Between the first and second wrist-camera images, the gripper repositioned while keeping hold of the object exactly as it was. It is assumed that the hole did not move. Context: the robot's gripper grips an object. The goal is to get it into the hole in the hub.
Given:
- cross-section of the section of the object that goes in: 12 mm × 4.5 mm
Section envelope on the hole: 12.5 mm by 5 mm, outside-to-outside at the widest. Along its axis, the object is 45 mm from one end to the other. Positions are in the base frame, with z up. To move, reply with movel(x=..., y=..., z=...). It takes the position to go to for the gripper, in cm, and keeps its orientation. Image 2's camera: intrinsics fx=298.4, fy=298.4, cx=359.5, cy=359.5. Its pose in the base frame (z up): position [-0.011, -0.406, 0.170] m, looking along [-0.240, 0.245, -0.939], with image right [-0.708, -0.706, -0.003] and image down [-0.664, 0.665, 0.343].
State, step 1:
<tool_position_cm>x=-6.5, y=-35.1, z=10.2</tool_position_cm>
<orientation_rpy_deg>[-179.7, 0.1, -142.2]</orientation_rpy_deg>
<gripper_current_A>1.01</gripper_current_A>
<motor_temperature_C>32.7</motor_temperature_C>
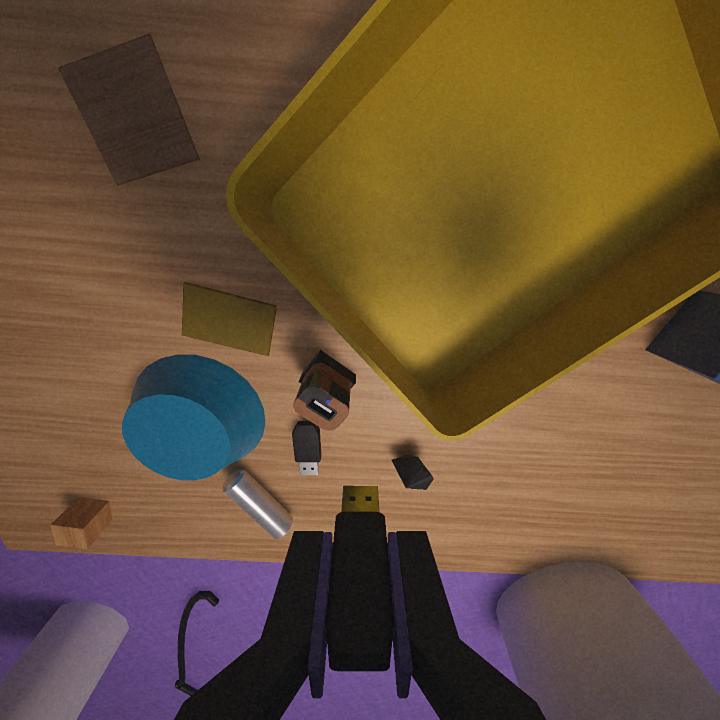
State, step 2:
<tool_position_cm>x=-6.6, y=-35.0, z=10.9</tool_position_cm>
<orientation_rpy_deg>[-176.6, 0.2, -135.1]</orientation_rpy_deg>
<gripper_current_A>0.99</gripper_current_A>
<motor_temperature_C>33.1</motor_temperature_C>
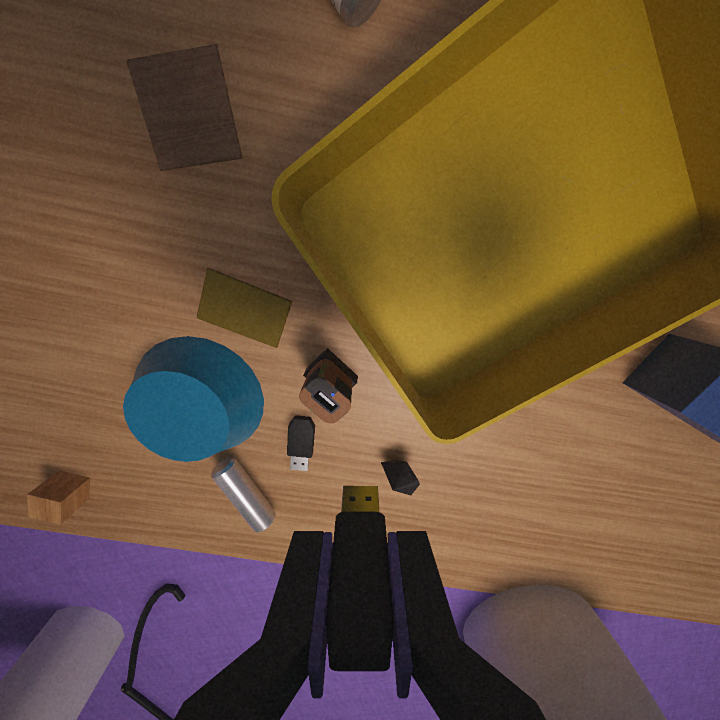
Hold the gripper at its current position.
movel(x=-6.6, y=-35.0, z=10.9)
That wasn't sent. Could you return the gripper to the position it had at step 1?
movel(x=-6.5, y=-35.1, z=10.2)
